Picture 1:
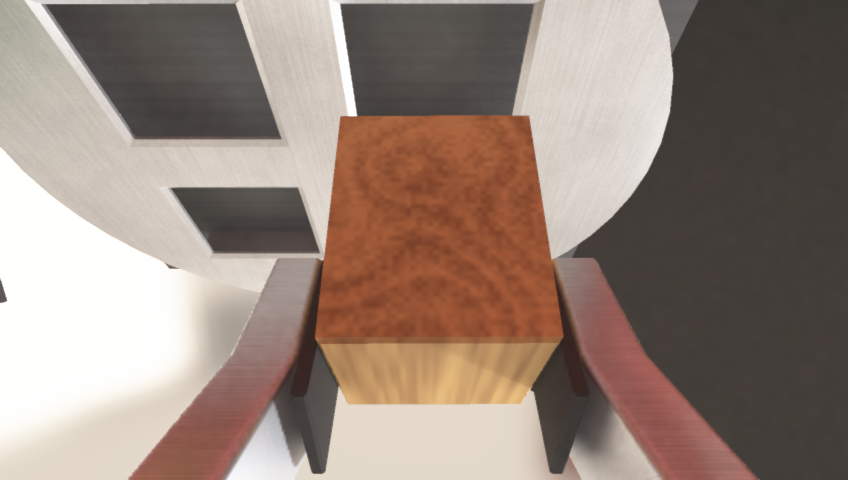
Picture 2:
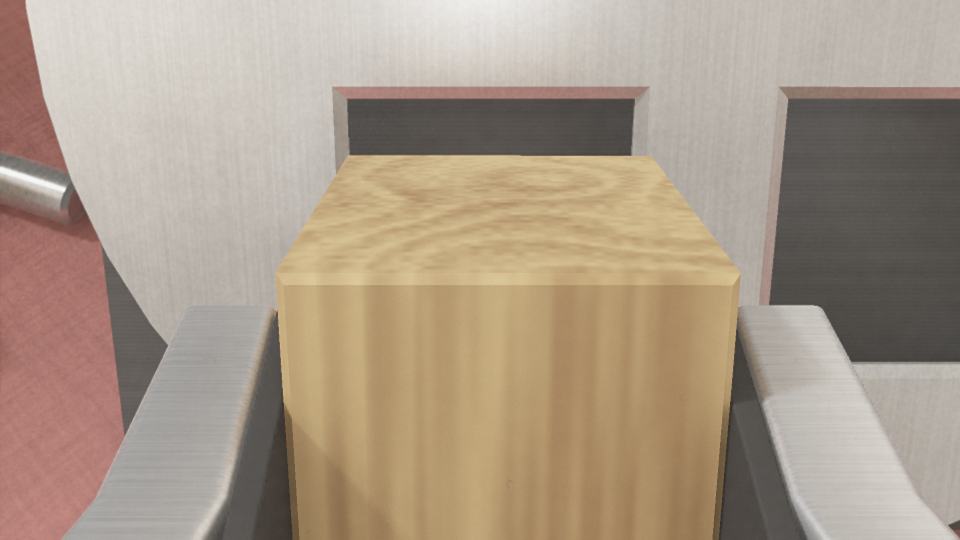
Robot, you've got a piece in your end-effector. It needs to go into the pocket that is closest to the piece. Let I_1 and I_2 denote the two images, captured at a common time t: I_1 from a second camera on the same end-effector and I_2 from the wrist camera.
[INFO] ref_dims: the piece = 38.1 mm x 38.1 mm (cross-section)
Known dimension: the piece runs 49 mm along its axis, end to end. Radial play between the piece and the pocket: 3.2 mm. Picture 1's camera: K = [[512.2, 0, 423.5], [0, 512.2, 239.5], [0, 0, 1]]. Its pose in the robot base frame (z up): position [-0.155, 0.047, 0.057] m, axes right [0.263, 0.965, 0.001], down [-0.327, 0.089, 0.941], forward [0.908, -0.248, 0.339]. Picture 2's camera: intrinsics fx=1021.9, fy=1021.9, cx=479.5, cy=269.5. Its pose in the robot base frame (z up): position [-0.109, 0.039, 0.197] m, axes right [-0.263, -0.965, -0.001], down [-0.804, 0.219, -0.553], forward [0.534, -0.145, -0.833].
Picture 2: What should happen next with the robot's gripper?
It's lined up and straight, so guide it straight in.
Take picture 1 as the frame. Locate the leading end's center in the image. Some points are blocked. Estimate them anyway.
(433, 173)
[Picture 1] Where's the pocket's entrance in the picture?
(435, 84)
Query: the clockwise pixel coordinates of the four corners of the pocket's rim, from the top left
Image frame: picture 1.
(338, 6), (535, 6), (507, 142), (359, 142)
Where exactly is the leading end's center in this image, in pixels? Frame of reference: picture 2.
(498, 296)
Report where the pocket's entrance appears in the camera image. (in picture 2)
(490, 239)
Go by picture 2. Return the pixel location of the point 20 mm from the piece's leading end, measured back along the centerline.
(500, 355)
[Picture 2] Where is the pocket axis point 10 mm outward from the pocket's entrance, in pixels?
(491, 258)
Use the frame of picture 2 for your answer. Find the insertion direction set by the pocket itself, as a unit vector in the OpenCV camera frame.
[0.00, -0.31, 0.95]
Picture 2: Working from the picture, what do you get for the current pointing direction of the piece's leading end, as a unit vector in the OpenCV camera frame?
[0.00, -0.31, 0.95]
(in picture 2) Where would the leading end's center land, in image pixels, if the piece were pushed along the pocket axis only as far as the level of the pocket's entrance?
(495, 234)
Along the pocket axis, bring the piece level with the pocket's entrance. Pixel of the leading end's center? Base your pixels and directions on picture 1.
(432, 86)
